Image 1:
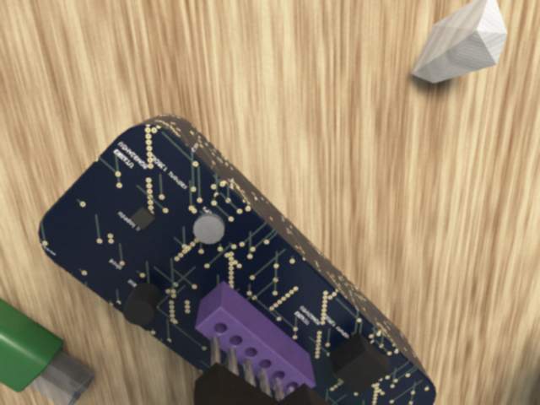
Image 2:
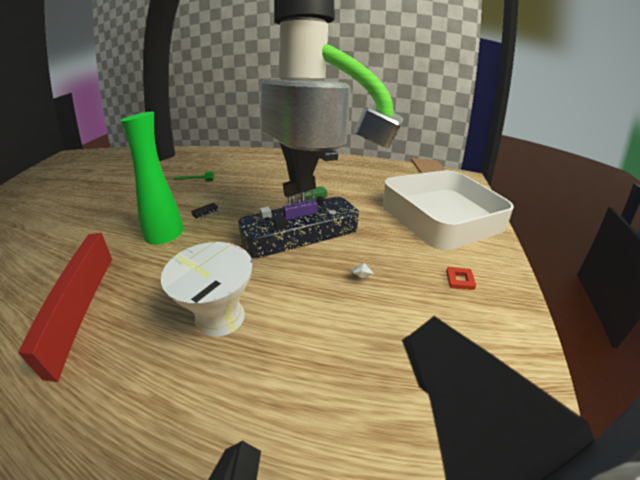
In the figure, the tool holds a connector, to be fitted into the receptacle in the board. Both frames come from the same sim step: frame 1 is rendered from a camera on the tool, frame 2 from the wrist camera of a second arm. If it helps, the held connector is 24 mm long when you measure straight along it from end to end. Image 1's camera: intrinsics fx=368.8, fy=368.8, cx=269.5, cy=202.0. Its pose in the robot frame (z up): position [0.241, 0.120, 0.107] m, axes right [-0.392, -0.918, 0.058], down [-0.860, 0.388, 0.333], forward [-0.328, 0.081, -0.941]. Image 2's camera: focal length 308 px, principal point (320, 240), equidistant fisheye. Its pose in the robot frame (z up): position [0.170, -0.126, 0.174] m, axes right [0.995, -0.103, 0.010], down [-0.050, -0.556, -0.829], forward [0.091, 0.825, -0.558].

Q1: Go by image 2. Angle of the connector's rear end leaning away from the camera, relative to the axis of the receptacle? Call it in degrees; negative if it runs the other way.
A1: -5
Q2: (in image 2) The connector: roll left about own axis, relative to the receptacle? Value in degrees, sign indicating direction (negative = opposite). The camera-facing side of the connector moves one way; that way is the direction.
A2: -1
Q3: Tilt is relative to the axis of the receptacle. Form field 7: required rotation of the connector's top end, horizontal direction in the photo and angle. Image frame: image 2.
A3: Right, 4°
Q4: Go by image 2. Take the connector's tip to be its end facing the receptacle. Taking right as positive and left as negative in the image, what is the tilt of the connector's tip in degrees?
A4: 4°
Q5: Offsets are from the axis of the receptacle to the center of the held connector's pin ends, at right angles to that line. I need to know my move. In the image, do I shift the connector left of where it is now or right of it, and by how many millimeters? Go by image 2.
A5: Left of it, 1.2 mm
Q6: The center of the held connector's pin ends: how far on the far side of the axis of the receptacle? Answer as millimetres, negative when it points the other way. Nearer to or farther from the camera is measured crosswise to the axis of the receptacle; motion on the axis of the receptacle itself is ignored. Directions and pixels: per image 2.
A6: 0.5
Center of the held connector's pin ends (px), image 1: (254, 366)
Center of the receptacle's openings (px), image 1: (258, 359)
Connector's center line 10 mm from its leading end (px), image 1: (261, 402)
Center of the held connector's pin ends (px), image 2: (301, 201)
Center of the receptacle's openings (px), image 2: (300, 204)
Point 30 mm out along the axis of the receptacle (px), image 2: (299, 176)
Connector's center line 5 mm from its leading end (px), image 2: (300, 196)
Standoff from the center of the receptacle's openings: 3.2 mm
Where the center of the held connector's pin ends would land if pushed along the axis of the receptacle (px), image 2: (301, 203)
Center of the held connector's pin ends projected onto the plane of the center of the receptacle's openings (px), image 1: (254, 356)
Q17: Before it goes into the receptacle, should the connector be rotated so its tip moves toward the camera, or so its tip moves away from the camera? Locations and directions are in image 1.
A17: It should be rotated so its tip moves away from the camera.
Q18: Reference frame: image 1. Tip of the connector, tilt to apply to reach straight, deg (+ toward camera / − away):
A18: -2°
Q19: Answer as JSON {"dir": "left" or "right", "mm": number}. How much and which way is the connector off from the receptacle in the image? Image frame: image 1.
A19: {"dir": "left", "mm": 0.8}
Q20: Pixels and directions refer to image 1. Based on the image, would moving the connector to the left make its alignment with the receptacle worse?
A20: Yes
